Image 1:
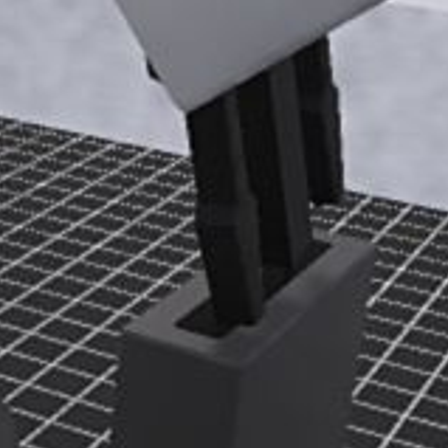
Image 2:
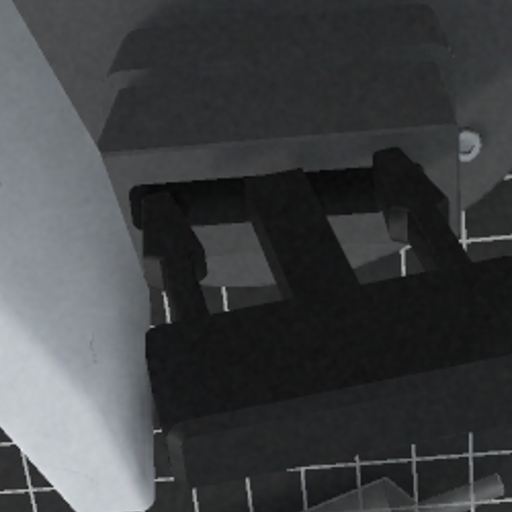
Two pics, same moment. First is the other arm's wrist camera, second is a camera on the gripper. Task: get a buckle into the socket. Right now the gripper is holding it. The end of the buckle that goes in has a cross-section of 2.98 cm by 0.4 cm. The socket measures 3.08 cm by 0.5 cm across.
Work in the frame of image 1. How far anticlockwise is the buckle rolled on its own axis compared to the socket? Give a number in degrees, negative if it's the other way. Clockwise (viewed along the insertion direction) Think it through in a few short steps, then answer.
Across its leading end, its midline runs from x=264, y=252 to x=303, y=255
Matched to the socket, that would run from x=264, y=252 to x=303, y=256
So it's rolled about 2° anticlockwise
Answer: 2
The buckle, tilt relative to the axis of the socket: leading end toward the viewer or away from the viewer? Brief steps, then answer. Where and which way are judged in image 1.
If it were straight, the buckle would be seen about 69° from end-on
It's seen about 61° from end-on
Its tail end leans 69 - 61 = 8° toward the viewer, so its leading end points away from the viewer
Answer: away
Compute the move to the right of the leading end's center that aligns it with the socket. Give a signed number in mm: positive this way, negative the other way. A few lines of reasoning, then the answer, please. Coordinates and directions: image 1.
Leading end at x=283, y=254, socket at x=258, y=282
Gap along the axis ≈ 3.5 mm
Pushed straight in, it lands at x=279, y=287
Its miss has a component of 21.0 px to the right
Scale that way ≈ 10.42 px/mm
Offset = 21.0 / 10.42 = 2.0 mm
Answer: -2.0
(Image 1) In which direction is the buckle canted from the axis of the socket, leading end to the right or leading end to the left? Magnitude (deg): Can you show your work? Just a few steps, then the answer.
Leading end at x=283, y=254
10 mm back along its center line: x=272, y=162
If it were straight, that would be at x=297, y=157
The difference has a component of 24.1 px to the left
At about 10.84 px/mm, that's 24.1 / 10.84 = 2.2 mm
Its tail end leans asin(2.2 / 10) = 13° that way, so its leading end points to the right
Answer: right, 13°
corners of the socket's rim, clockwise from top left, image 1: x=169, y=326, x=290, y=233, x=335, y=244, x=220, y=340
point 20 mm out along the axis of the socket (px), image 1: x=284, y=88
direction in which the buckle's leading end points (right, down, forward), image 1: [0.23, 0.88, 0.42]
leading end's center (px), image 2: x=273, y=188
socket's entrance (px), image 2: x=276, y=197
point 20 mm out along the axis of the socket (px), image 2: x=273, y=268
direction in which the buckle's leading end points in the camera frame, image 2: [-0.16, -0.63, 0.76]
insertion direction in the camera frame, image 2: [0.06, -0.52, 0.85]
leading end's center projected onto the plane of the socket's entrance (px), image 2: x=273, y=177
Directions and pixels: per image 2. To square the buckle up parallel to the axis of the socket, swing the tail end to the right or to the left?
left
